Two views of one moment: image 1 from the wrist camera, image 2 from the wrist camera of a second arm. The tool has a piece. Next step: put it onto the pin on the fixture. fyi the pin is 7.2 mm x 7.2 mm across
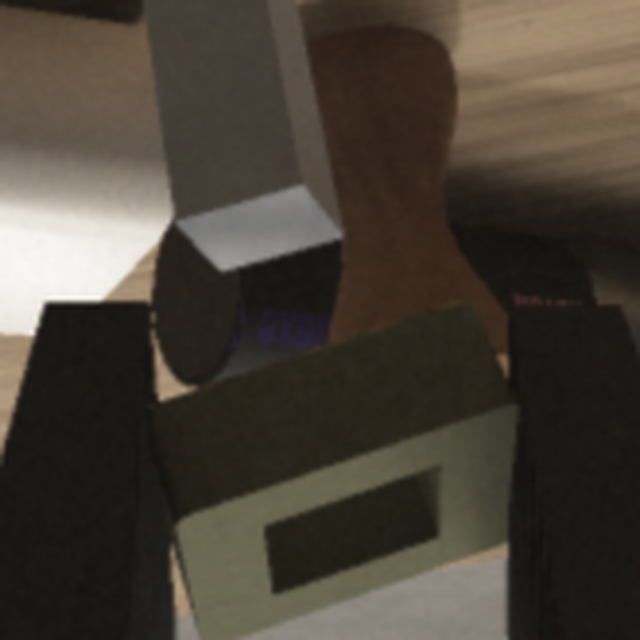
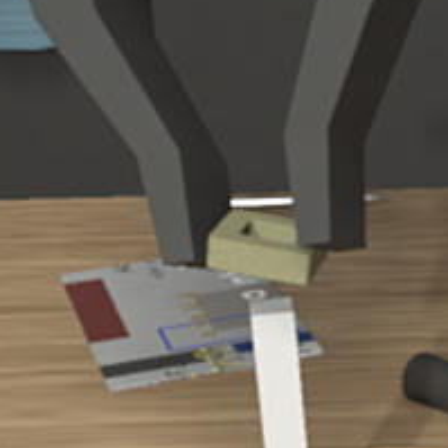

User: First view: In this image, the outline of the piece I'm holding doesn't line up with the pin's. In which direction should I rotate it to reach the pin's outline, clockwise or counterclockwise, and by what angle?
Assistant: Counterclockwise, 17°.

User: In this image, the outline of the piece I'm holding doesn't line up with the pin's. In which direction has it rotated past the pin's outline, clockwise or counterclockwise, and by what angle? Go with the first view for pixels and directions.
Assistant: Clockwise, 17°.

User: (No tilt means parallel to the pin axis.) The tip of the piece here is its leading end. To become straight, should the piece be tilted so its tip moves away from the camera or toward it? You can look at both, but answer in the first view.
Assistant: It should be tilted so its tip moves toward the camera.

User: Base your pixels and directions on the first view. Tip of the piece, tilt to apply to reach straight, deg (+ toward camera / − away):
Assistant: 3°

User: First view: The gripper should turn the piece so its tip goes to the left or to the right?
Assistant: So the tip goes to the right.

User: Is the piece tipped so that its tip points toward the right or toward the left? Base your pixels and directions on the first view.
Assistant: Its tip points toward the left.

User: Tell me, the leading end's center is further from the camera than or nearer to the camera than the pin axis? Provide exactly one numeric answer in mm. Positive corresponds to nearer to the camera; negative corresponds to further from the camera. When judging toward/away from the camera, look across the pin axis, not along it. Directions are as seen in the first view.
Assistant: -3.1

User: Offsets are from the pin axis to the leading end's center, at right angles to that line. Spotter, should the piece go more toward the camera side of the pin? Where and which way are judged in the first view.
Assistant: Yes
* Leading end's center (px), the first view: (314, 423)
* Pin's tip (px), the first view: (260, 229)
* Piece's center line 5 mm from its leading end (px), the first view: (350, 520)
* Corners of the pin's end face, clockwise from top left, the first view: (174, 222), (302, 185), (344, 237), (220, 271)
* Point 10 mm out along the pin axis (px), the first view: (293, 420)
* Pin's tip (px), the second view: (271, 306)
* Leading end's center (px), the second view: (268, 262)
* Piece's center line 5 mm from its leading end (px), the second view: (271, 234)
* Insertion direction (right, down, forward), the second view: [0.03, 0.88, 0.48]
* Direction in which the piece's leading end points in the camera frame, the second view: [-0.15, 0.88, 0.44]
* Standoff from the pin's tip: 9.2 mm
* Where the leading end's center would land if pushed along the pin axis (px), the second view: (273, 313)
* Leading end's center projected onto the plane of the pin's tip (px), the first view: (283, 251)

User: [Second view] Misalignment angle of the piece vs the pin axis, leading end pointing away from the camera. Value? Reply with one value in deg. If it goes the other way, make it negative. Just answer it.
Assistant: 0
